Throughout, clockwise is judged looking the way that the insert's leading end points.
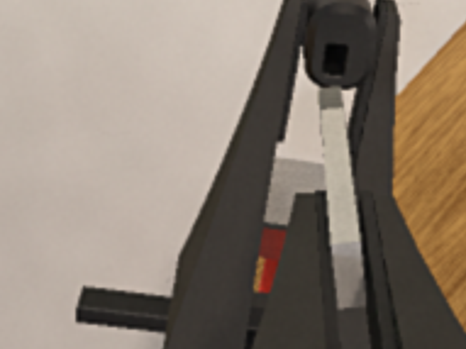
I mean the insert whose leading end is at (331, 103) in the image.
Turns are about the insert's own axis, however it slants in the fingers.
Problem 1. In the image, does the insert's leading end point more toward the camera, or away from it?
Away
